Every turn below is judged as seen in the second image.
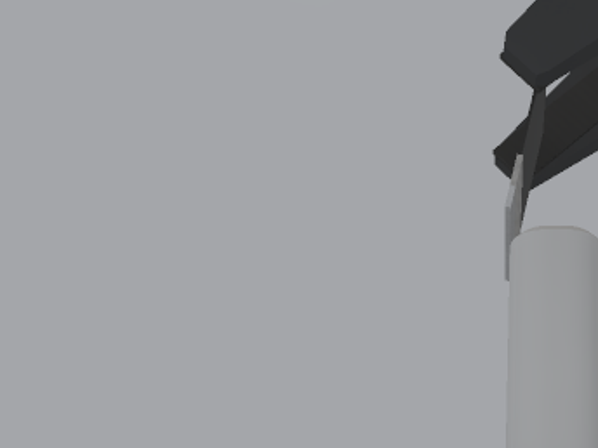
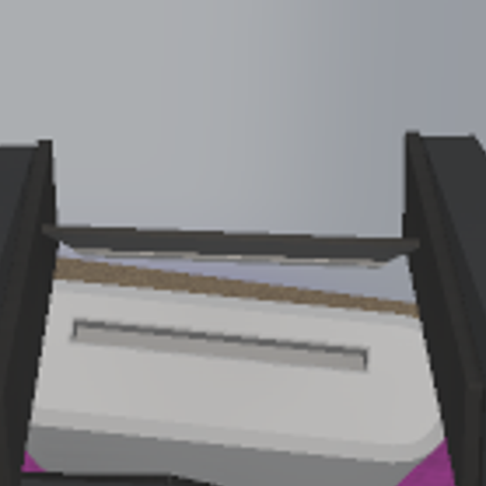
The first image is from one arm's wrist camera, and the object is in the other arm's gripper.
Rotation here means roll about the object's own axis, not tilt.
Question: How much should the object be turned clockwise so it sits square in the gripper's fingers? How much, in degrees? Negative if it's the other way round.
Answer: -3
